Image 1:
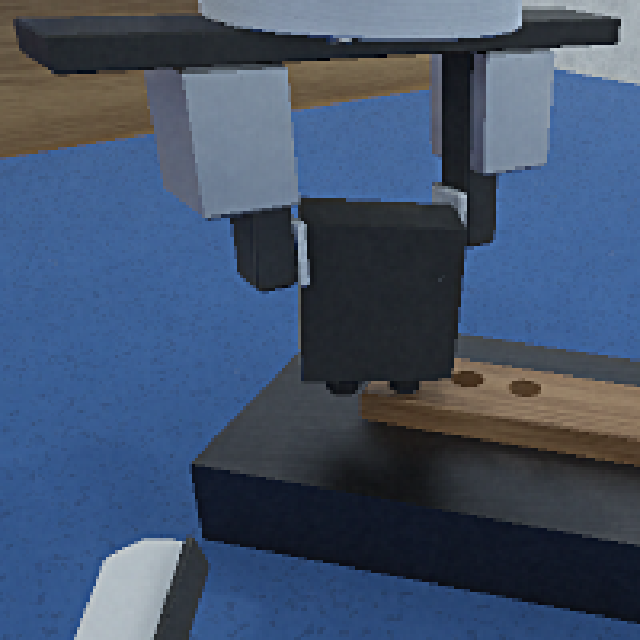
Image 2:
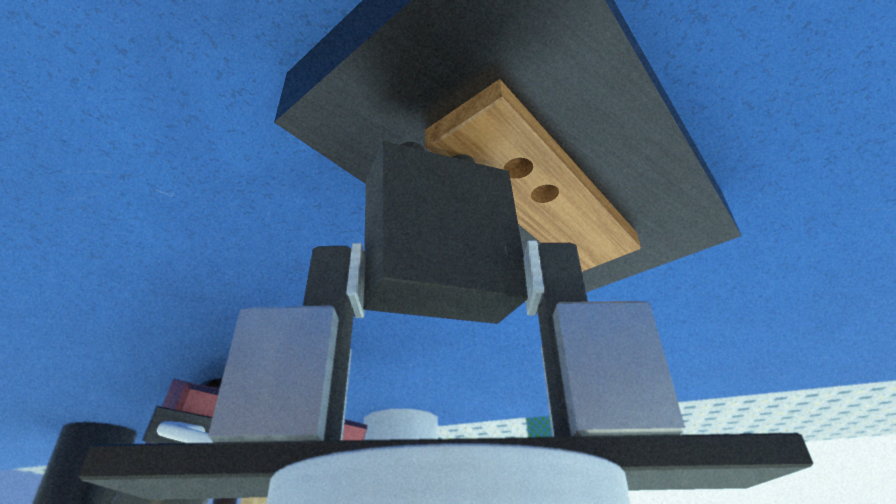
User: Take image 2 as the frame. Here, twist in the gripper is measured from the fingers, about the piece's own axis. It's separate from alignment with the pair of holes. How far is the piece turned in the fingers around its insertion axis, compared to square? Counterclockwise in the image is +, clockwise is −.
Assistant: -23°
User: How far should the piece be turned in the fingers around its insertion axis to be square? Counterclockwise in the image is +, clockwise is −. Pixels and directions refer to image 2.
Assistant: 23°
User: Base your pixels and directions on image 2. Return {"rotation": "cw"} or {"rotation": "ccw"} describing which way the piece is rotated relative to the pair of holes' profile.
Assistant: {"rotation": "ccw"}
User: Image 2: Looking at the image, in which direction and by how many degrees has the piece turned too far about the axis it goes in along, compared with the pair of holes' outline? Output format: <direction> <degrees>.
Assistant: counterclockwise 27
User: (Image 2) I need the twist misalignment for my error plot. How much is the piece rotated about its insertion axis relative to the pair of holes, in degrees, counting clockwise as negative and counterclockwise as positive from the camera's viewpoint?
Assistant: 27°
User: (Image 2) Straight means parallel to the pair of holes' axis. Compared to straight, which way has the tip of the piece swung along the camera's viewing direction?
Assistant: Toward the camera
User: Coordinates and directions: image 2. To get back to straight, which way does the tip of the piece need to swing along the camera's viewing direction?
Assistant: Away from the camera
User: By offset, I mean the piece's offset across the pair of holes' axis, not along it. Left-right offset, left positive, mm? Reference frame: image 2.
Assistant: 29.0 mm
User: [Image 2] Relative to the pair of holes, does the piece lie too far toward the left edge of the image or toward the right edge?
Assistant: It lies too far toward the left edge.
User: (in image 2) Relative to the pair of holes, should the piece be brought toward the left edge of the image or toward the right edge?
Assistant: It should be brought toward the right edge.
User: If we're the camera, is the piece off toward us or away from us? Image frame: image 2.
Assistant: toward us
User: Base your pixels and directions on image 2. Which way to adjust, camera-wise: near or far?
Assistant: Far.
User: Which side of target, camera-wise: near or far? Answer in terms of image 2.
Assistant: Near.
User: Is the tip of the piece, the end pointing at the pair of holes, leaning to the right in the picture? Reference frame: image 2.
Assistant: No
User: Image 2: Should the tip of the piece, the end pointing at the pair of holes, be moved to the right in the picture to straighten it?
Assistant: Yes
